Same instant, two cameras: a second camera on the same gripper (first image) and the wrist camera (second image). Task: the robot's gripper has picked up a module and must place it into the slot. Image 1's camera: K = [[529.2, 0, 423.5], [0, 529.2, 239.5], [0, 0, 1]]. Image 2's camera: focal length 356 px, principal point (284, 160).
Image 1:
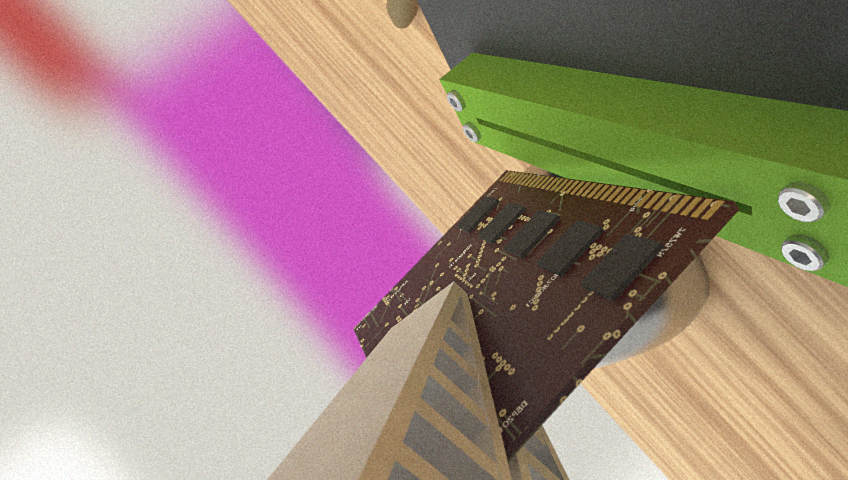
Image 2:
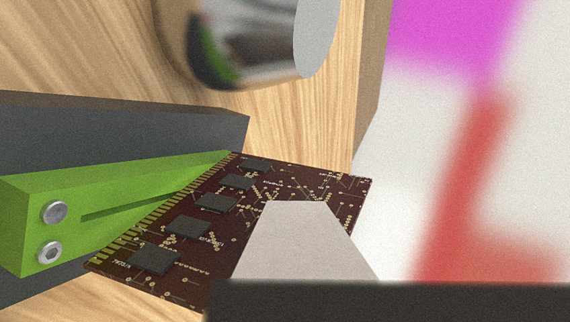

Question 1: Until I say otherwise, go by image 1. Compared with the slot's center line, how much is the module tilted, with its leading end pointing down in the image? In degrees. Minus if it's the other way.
-4
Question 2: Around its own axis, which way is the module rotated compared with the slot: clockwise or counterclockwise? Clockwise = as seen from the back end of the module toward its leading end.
Counterclockwise
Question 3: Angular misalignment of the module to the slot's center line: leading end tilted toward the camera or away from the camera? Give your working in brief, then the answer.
Leading end at (586, 182)
30 mm back along its center line: (483, 290)
If it were straight, that would be at (477, 281)
The difference has a component of 3.3 px away from the camera
At about 1.0 px/mm, that's 3.3 / 1.0 = 3.3 mm
Its back end leans asin(3.3 / 30) = 6° that way, so its leading end points toward the camera
Answer: Toward
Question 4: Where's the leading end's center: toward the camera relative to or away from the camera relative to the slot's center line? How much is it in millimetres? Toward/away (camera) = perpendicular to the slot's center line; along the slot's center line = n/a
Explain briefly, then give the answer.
Image 1: leading end at (586, 182), slot at (578, 154)
Image 2: leading end at (176, 195), slot at (175, 194)
Let g be the gap along the axis, d the offset away from image 1's camera, and s the offset downward in image 1
s ≈ 5.3 mm
In image 1 it looks 2.7 mm out along the axis: 0.89 g + 0.47 d - 0.01 s = 2.7
In image 2 it looks 0.2 mm across the axis (down is positive): -0.93 d - 0.38 s = 0.2
Solving: g = 4.4 mm, d = -2.4 mm
Answer: 2.4 mm toward
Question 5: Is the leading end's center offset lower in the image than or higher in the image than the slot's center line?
Lower
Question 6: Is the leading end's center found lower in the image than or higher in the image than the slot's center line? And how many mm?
5.3 mm lower
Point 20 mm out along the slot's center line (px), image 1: (509, 215)
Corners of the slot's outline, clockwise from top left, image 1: (478, 118), (745, 204), (746, 214), (481, 124)
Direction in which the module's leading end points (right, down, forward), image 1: [0.69, -0.72, 0.07]
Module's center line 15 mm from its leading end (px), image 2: (215, 205)
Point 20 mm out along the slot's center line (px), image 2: (223, 214)
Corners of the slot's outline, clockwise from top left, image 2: (84, 214), (230, 177), (229, 182), (83, 222)
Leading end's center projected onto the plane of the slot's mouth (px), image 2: (166, 190)
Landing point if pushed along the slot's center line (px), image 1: (601, 169)
